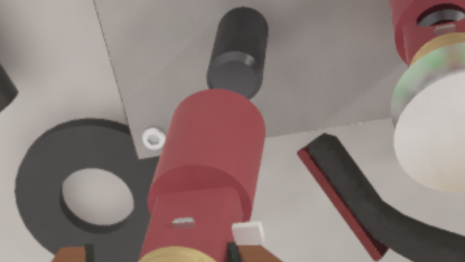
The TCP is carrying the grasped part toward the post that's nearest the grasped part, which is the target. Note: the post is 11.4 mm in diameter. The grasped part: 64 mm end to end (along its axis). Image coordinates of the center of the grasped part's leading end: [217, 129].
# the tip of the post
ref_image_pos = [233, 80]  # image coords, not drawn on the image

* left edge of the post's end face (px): [212, 77]
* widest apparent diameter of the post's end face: 43 px
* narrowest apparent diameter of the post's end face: 40 px
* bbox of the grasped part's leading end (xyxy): [171, 88, 266, 168]
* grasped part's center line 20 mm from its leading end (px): [201, 198]
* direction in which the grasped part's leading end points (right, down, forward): [0.23, -0.71, 0.67]
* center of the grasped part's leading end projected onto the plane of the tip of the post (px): [228, 71]

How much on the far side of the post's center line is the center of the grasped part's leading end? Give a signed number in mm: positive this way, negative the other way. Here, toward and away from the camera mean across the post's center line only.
-1.7

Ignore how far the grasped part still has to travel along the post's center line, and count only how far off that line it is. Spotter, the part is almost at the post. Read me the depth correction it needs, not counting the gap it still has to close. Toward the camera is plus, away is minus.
-1.7 mm

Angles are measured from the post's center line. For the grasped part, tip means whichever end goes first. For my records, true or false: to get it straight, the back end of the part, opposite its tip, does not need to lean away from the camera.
True

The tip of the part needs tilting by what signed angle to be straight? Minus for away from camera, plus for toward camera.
-7.5°

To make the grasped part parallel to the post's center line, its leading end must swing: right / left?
left
